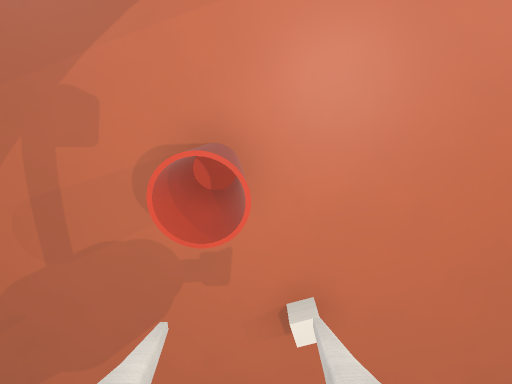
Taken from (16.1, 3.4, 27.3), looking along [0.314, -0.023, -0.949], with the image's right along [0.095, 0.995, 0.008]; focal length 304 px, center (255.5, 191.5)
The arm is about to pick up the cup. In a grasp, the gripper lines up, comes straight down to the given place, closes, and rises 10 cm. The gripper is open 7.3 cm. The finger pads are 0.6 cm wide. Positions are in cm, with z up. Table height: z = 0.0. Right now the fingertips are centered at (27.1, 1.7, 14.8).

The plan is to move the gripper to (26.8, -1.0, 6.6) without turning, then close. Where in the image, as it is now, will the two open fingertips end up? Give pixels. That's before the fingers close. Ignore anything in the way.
(161, 246) and (257, 244)

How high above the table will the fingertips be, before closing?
6.6 cm

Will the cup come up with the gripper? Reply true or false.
false

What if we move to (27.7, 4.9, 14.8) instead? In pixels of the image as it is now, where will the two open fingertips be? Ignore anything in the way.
(231, 330) and (375, 326)

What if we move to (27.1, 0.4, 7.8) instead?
(176, 256) and (277, 253)
